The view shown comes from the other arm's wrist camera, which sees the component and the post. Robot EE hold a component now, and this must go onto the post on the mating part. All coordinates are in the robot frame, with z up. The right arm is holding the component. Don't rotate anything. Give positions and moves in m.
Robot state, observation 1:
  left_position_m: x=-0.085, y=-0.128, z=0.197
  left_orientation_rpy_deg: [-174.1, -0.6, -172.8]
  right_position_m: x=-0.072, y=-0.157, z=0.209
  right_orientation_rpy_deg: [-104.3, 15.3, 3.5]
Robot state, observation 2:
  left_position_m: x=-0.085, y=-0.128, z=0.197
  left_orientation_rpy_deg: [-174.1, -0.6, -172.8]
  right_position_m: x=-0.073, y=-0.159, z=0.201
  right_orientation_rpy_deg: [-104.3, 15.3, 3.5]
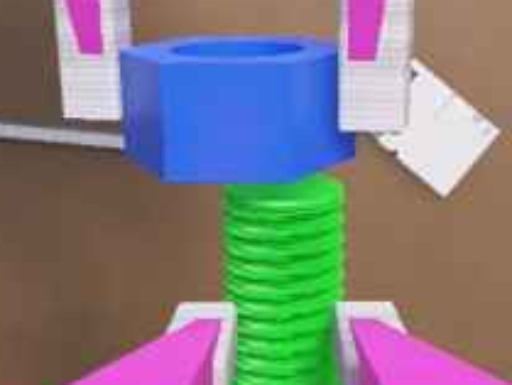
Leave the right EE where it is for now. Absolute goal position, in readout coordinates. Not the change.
x=-0.073, y=-0.159, z=0.201
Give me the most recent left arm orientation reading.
[-174.1, -0.6, -172.8]
